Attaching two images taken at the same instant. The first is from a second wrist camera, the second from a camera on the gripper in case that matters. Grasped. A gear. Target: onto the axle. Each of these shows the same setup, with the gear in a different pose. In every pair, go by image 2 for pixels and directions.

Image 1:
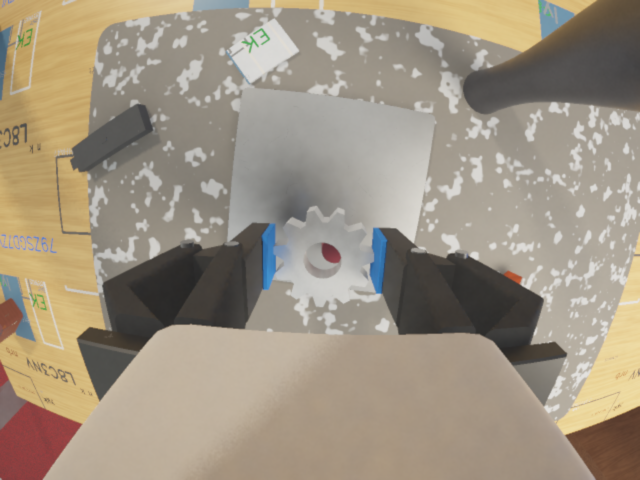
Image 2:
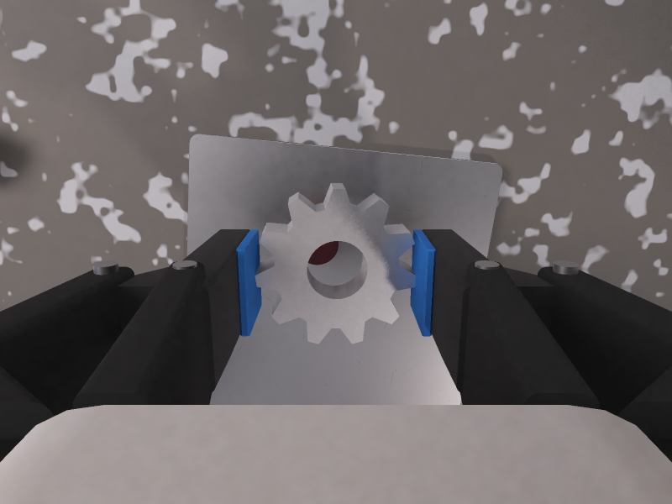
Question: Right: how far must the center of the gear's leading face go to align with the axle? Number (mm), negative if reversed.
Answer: -5.3

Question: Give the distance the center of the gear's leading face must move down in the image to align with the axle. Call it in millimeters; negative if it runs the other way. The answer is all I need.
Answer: -1.8

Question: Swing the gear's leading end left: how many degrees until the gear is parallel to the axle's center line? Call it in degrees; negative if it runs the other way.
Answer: -4
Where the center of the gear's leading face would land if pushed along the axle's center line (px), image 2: (334,249)

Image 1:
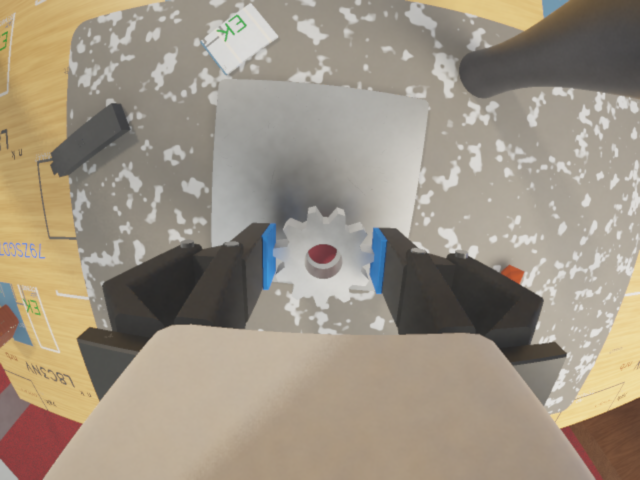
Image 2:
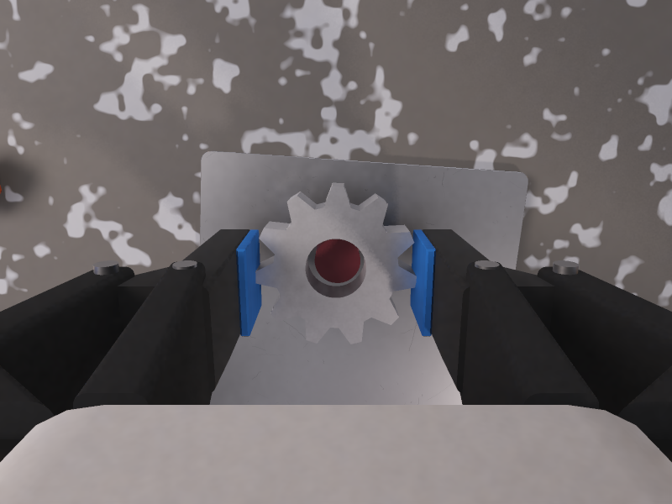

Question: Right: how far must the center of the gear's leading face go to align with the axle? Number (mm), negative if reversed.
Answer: 0.4

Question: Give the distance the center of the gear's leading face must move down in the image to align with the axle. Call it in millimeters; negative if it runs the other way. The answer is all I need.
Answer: 0.6

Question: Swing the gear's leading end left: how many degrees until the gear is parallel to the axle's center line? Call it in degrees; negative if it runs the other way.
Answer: 0
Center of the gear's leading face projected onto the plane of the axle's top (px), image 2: (336,258)

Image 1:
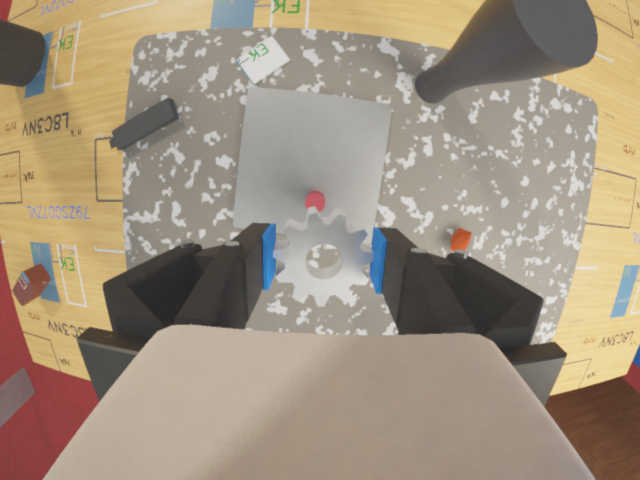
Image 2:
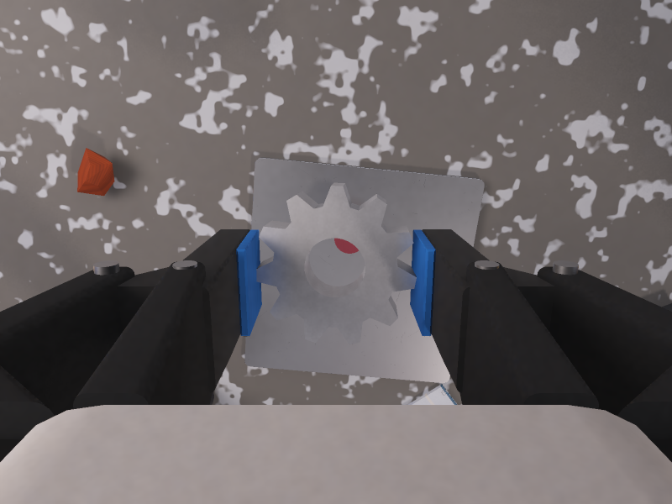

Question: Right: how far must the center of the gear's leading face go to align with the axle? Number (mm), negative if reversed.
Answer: 5.4

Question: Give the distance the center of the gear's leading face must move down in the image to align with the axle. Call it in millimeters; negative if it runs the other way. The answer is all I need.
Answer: 12.6

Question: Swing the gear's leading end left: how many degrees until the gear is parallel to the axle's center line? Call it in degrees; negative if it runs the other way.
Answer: 4
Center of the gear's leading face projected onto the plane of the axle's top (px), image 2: (337,209)

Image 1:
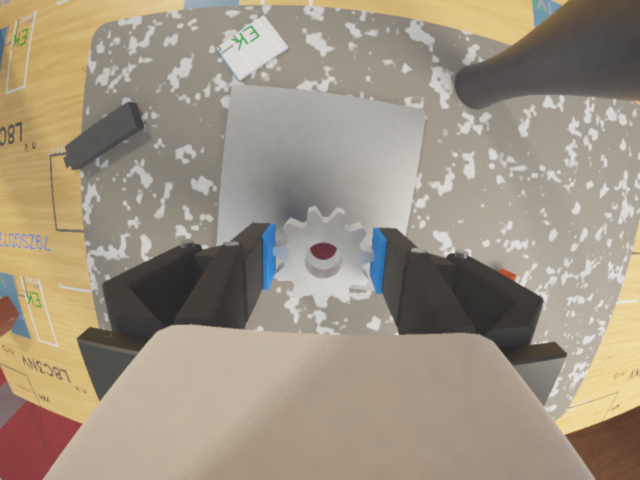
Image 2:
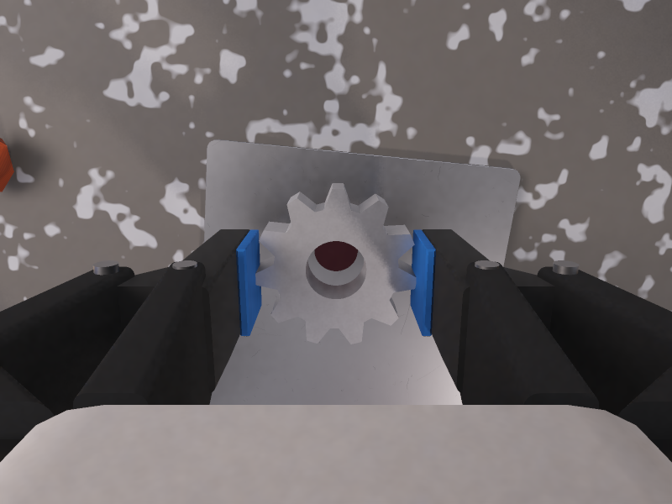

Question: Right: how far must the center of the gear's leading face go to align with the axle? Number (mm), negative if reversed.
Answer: 0.0

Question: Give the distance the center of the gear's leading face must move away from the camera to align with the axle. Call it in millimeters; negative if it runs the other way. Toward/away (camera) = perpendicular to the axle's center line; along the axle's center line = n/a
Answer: 0.0

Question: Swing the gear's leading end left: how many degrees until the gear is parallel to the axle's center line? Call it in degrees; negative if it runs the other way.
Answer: 0
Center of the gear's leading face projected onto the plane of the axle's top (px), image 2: (336,250)

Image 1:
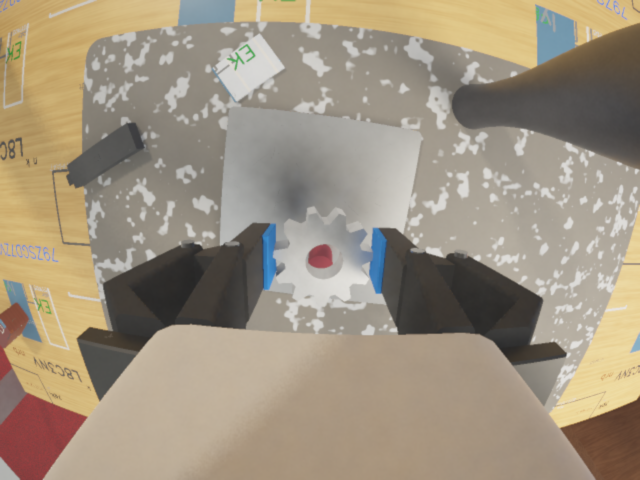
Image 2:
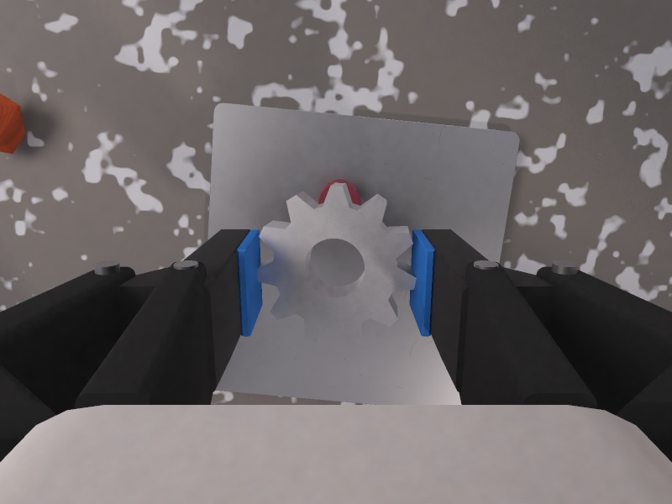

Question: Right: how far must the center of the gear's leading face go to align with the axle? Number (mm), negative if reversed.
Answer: 0.5

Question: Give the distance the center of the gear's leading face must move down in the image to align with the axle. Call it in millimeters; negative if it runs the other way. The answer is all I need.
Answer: -13.9

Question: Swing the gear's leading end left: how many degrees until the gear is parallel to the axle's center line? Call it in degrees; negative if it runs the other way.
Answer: 6
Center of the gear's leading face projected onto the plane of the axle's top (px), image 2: (338,249)
